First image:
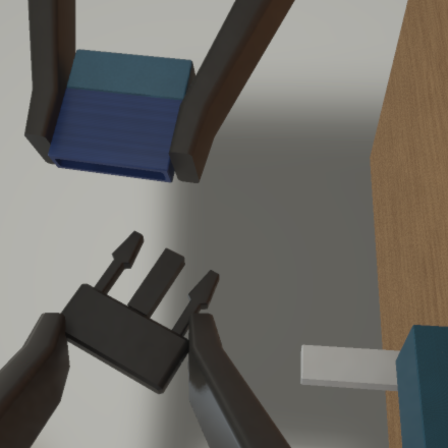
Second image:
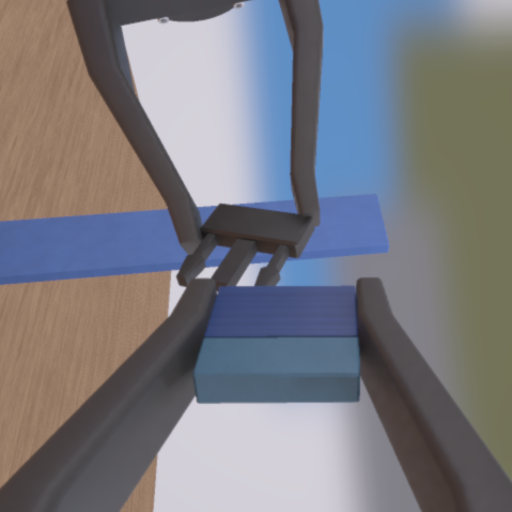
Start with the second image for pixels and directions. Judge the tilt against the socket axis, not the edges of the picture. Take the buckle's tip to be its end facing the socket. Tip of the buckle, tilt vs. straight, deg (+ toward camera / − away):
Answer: -16°

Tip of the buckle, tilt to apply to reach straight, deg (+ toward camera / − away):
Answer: 16°

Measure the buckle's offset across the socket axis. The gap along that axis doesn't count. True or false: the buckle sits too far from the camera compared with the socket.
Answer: True

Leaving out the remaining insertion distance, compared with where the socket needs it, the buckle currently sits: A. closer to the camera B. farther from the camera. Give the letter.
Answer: B

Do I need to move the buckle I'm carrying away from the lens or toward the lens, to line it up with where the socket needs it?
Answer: I need to move it toward the lens.

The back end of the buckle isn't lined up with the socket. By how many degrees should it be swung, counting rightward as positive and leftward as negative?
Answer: -15°

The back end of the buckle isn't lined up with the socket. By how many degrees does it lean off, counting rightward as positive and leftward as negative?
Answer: +15°

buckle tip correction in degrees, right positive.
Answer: 15

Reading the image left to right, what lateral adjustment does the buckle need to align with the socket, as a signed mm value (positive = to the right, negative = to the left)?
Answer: +22 mm
